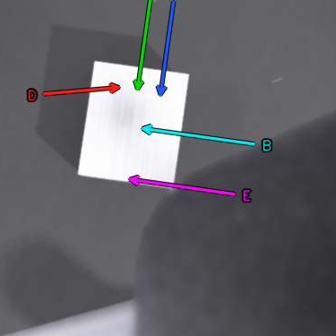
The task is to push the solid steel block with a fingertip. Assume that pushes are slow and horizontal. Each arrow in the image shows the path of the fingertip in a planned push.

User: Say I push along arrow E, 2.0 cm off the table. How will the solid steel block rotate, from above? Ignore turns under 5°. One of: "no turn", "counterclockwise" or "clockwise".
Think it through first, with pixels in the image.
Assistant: The push goes from [234, 194] to [130, 179].
In the image, it goes mostly left.
The center of mass is at [133, 127].
The push's line passes below the center of mass.
Pushing left, below the center of mass, turns it clockwise.
Answer: clockwise
